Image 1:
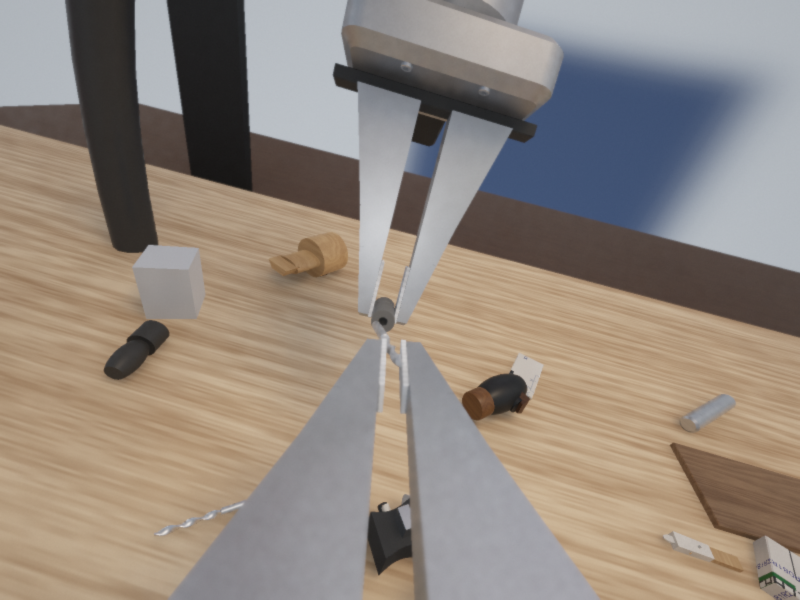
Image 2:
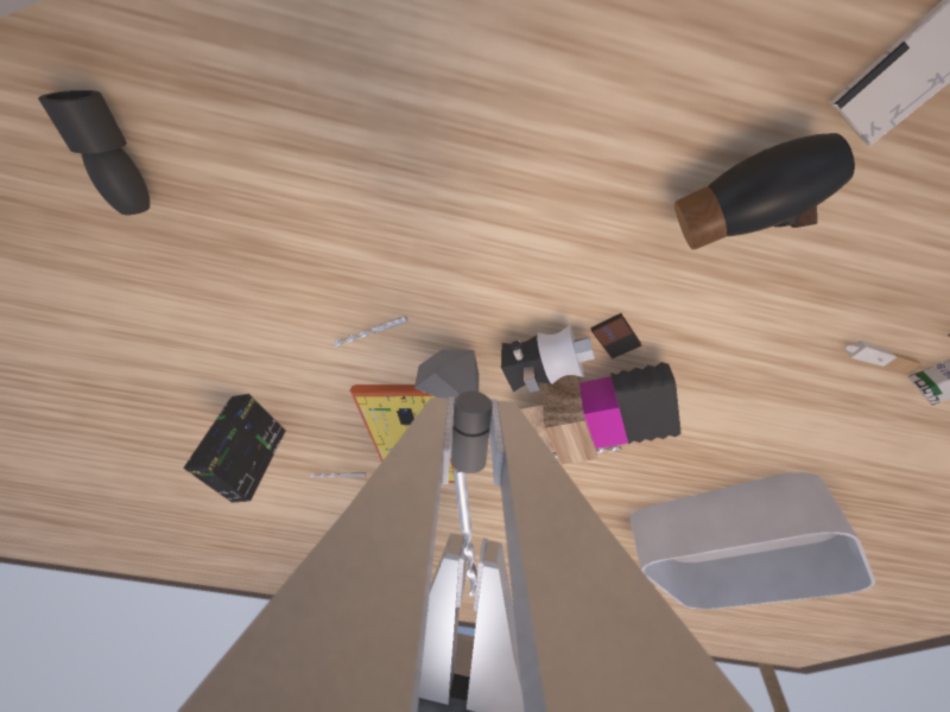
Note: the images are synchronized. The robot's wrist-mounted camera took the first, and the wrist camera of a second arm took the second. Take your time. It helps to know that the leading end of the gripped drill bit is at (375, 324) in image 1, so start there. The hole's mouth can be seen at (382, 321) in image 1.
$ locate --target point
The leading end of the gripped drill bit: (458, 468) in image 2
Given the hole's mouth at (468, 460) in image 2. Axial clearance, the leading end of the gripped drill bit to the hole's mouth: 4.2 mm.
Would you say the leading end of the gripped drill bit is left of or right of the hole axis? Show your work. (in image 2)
Leading end at (458, 468), hole at (468, 460)
Gap along the axis ≈ 4.2 mm
Pushed straight in, it lands at (459, 458)
Its miss has a component of 9.4 px left
Scale that way ≈ 3.06 px/mm
Offset = 9.4 / 3.06 = 3.1 mm
=> Left
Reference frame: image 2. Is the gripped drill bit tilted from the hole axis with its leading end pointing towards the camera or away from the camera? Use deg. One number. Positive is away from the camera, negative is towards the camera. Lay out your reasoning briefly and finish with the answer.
Leading end at (458, 468)
50 mm back along its center line: (473, 586)
If it were straight, that would be at (452, 566)
The difference has a component of 20.2 px towards the camera
At about 2.48 px/mm, that's 20.2 / 2.48 = 8.1 mm
Its tail end leans asin(8.1 / 50) = 9° that way, so its leading end points away from the camera
=> +9
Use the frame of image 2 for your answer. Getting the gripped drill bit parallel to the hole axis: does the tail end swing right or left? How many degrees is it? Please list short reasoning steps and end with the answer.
Leading end at (458, 468)
50 mm back along its center line: (473, 586)
If it were straight, that would be at (452, 566)
The difference has a component of 21.9 px right
At about 2.64 px/mm, that's 21.9 / 2.64 = 8.3 mm
Its tail end leans asin(8.3 / 50) = 10° that way, so its leading end points left
=> Left, 10°
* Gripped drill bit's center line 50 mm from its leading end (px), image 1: (398, 361)
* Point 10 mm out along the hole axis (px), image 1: (382, 329)
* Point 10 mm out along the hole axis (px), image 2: (466, 483)
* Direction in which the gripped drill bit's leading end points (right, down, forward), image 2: [-0.09, -0.95, -0.29]
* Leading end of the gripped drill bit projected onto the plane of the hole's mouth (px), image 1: (376, 321)
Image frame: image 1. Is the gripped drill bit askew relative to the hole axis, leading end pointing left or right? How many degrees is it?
Left, 11°
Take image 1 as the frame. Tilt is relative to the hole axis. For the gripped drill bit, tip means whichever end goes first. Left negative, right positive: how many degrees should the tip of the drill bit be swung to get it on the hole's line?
11°
